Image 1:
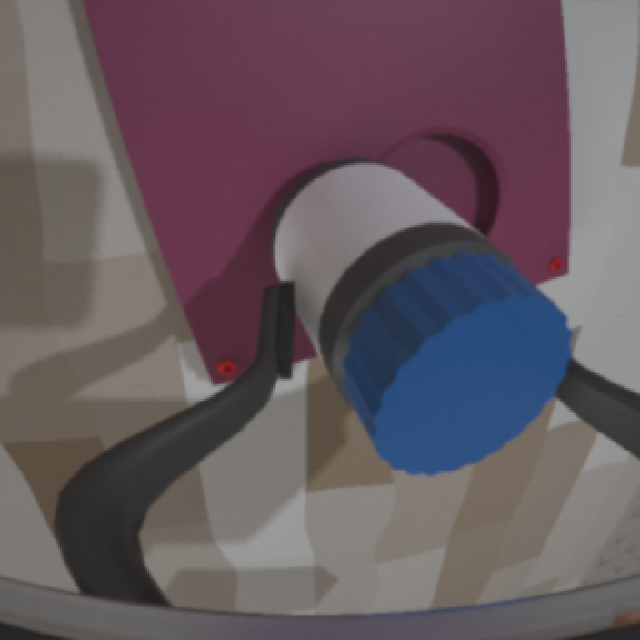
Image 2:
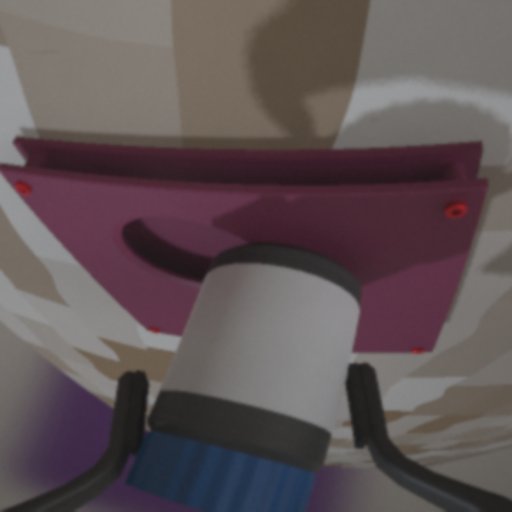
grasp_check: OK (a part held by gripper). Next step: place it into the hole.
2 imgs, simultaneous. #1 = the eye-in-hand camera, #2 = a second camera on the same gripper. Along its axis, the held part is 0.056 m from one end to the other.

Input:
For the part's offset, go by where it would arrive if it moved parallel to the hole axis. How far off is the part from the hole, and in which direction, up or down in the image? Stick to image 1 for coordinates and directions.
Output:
2 mm down

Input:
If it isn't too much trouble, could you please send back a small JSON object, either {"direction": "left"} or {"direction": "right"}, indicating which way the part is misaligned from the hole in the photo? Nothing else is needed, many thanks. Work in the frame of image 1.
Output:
{"direction": "left"}

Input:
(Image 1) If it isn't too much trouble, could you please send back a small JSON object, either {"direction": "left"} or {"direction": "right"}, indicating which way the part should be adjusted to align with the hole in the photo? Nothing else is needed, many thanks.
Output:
{"direction": "right"}

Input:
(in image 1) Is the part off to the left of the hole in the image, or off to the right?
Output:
It's off to the left.

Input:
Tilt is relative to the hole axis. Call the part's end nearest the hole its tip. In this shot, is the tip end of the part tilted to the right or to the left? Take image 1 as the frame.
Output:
It's tilted to the left.

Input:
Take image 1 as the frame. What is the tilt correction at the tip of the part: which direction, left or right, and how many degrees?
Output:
Right, 5°

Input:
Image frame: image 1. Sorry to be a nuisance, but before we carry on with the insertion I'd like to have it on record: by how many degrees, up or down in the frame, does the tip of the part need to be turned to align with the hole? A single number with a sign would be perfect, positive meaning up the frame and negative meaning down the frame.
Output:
-3°

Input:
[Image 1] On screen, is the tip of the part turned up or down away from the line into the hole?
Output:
up
